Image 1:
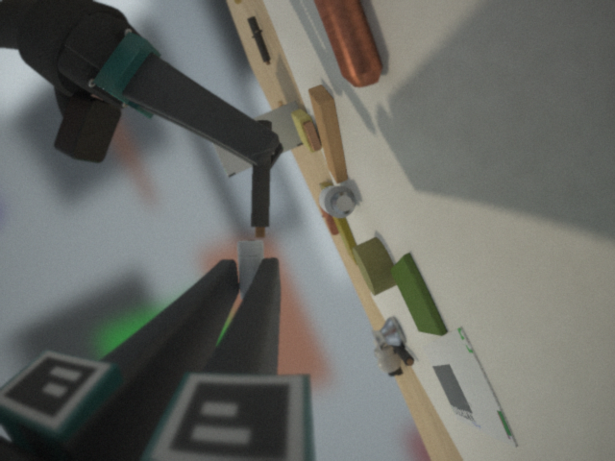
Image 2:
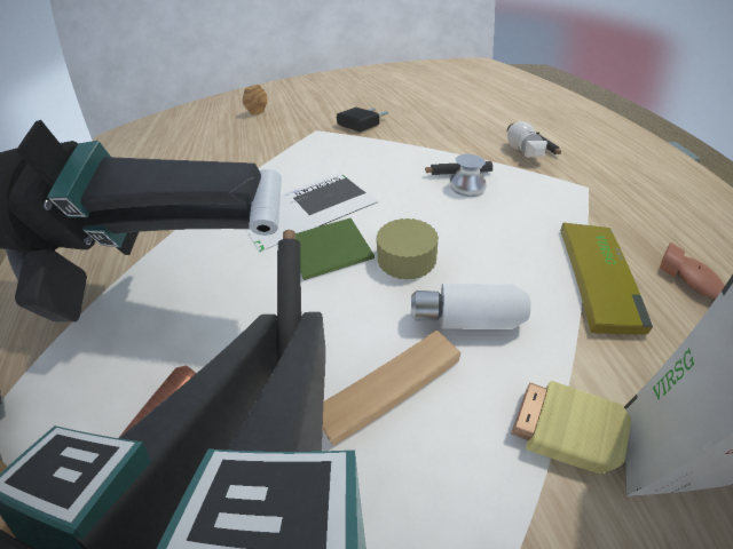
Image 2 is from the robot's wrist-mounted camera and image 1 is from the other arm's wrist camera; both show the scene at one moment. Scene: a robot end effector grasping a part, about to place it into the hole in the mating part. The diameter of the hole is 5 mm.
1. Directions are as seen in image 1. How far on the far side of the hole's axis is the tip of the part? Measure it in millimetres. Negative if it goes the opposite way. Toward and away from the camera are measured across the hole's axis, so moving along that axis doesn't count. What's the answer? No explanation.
8.5

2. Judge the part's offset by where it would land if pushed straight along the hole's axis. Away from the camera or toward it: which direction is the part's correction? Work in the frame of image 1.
Toward the camera.

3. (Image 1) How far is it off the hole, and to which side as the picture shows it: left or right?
4.3 mm to the right

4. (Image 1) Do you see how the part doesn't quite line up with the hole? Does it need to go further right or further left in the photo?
It needs to go further left.

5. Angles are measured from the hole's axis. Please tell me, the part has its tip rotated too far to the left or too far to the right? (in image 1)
Too far to the left.

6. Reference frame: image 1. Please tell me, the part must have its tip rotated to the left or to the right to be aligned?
To the right.

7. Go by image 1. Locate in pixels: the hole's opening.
(250, 240)

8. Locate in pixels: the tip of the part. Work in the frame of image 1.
(260, 237)

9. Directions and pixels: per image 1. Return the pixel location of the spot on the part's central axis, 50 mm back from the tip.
(262, 127)

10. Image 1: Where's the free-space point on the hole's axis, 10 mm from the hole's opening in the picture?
(249, 216)

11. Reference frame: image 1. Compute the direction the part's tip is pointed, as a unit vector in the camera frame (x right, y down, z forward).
[-0.01, 1.00, -0.02]

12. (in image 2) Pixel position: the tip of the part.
(289, 232)

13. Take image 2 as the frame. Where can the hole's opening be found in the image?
(263, 228)

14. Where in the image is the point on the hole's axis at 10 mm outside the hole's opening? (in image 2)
(261, 252)

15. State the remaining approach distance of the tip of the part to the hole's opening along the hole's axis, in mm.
1.0 mm

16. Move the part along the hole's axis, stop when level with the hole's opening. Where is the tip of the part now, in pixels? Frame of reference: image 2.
(289, 229)

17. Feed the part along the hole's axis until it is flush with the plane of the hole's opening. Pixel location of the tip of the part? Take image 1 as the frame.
(260, 239)

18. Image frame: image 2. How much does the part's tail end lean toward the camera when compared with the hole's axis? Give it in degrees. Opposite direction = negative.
-2

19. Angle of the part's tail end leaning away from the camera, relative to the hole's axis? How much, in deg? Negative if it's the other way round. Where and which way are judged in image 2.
2
